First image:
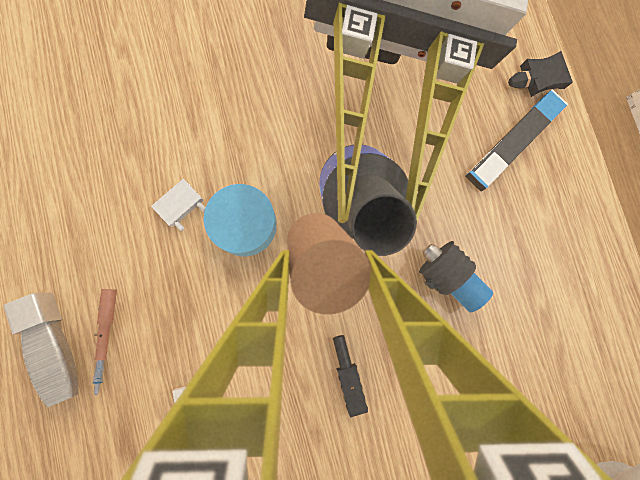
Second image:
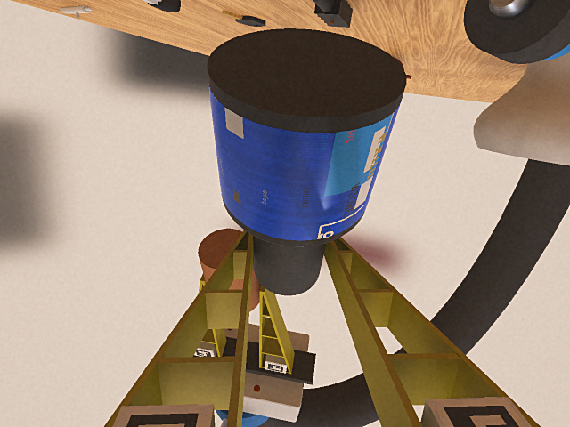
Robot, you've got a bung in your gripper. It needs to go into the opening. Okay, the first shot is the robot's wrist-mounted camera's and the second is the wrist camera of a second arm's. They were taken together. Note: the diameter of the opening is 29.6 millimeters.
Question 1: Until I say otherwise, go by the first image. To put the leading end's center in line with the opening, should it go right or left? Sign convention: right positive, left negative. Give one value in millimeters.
34.0
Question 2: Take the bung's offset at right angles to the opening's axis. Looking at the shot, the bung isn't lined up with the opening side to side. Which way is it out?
Left
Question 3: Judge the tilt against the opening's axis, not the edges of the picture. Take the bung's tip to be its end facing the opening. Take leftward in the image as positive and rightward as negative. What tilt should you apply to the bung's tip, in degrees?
-6.4°
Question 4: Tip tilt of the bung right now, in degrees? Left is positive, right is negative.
+6.4°
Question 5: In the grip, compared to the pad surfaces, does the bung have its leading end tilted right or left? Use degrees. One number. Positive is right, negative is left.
-6.5
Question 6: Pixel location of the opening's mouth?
(384, 225)
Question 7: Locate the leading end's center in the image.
(314, 239)
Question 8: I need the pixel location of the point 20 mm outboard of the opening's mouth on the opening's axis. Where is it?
(393, 240)
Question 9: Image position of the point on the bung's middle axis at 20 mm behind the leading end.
(321, 255)
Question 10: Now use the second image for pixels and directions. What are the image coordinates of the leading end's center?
(224, 247)
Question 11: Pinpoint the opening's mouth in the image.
(286, 266)
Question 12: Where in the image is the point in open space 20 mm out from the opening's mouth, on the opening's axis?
(284, 288)
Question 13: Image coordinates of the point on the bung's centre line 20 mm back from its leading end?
(230, 270)
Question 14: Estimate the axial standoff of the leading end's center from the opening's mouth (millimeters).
2.5
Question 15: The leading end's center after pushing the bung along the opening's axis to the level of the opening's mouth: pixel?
(223, 244)
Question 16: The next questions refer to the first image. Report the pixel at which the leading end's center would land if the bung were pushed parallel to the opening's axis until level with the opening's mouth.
(314, 238)
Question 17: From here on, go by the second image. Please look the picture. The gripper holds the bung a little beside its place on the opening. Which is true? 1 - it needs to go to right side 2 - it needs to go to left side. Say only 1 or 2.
1
